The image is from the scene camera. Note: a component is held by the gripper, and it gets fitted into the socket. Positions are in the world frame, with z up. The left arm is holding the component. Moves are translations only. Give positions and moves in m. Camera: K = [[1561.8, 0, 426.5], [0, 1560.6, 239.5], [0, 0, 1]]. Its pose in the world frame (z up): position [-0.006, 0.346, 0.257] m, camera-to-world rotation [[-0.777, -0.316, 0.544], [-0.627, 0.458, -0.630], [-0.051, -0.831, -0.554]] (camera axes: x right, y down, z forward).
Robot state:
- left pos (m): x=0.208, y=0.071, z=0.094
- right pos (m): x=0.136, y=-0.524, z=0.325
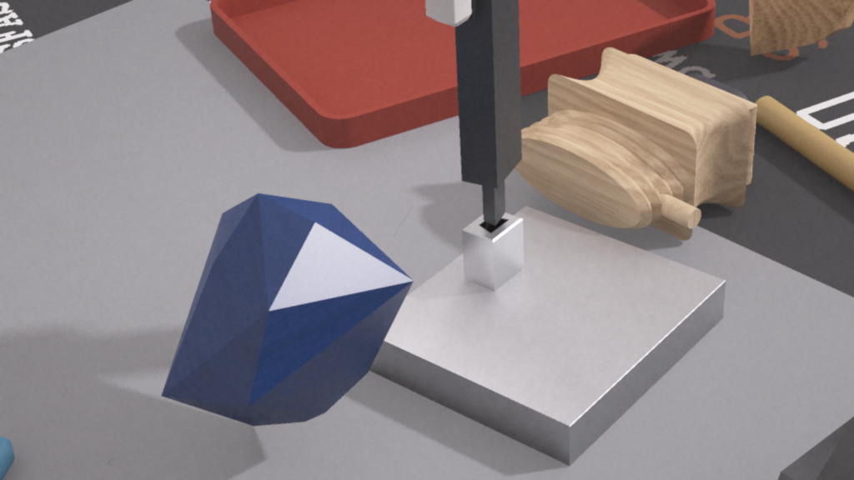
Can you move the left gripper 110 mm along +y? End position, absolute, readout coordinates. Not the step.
x=0.208, y=0.181, z=0.094
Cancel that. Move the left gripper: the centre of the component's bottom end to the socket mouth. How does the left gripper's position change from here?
x=0.000, y=0.000, z=-0.001
